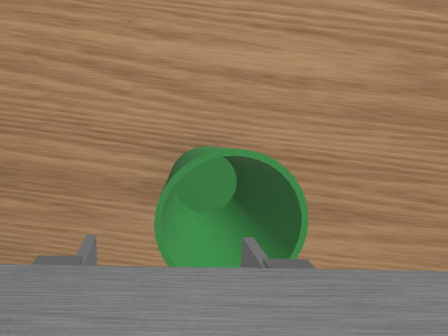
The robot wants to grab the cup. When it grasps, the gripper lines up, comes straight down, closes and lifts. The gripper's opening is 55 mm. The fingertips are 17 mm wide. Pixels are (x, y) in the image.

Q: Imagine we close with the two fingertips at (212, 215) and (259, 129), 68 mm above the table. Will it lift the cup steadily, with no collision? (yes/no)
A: yes
